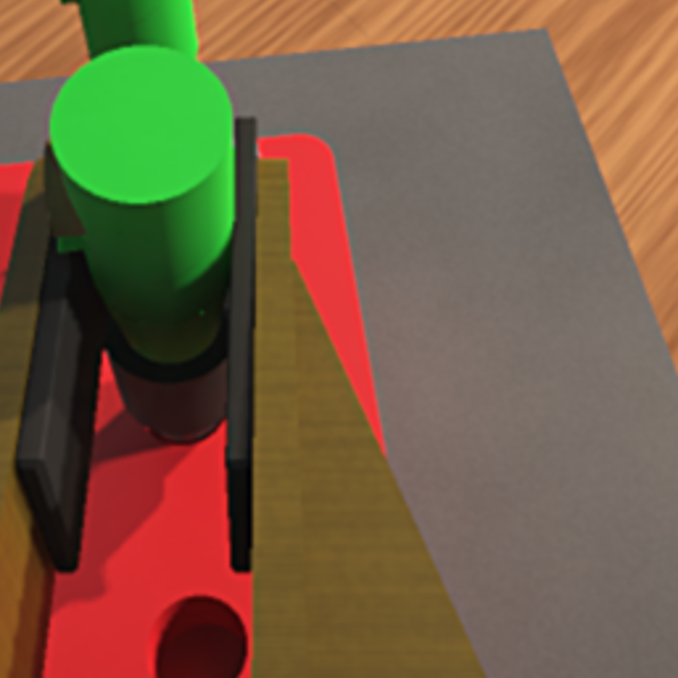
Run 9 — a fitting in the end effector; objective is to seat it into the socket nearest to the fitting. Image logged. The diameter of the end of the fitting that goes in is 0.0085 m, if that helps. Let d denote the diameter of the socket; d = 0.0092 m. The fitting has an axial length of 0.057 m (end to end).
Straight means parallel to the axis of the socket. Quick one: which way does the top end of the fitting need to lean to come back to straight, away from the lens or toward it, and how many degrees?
Away from the lens, 12°
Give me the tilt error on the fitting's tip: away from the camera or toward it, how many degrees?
Away from the camera, 12°
